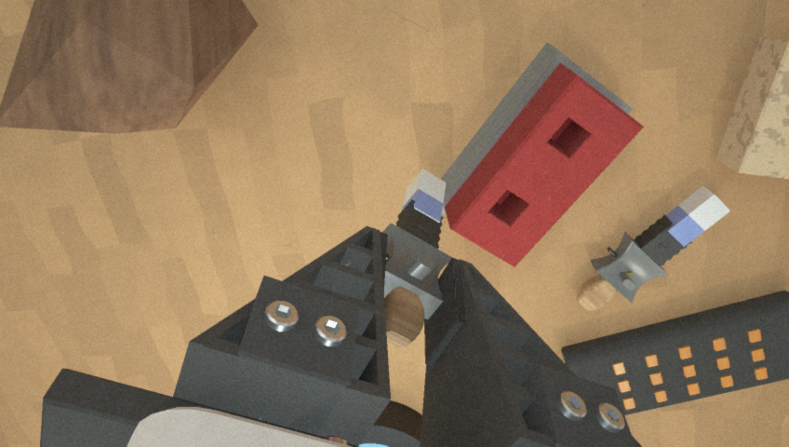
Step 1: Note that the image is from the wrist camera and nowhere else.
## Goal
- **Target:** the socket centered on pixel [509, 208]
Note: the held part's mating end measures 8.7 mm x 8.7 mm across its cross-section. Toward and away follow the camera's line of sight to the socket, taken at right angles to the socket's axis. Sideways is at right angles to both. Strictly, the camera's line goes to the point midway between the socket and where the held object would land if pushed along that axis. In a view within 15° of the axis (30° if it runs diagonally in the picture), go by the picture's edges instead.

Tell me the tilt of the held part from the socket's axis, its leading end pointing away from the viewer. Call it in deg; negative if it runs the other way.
-8

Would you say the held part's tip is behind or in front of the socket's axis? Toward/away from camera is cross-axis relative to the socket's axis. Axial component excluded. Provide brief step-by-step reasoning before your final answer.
Leading end at (426, 183), socket at (509, 208)
Gap along the axis ≈ 1.7 mm
Pushed straight in, it lands at (426, 181)
Its miss has a component of 54.7 px toward the viewer
Scale that way ≈ 2.76 px/mm
Offset = 54.7 / 2.76 = 19.8 mm
So: In front

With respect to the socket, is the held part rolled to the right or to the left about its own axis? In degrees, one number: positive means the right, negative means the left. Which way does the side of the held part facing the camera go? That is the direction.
-3

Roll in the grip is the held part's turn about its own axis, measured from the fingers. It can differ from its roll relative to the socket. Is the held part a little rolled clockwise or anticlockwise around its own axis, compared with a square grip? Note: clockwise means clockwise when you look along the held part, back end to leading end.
Clockwise

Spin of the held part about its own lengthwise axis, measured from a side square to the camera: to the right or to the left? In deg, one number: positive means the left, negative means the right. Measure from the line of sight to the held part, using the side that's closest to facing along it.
-25

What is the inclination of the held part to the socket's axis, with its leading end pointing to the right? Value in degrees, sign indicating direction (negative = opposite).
16

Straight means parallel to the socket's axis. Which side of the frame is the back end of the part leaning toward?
Left

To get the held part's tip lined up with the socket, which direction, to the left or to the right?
Right

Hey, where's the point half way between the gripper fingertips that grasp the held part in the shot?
(406, 268)

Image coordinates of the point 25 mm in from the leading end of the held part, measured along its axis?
(415, 239)

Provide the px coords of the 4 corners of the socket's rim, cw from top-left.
(507, 189), (529, 204), (510, 225), (488, 212)

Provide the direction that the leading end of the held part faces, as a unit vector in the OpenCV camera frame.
[0.16, -0.67, 0.73]

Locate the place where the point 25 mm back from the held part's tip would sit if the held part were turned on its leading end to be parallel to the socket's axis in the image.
(436, 223)
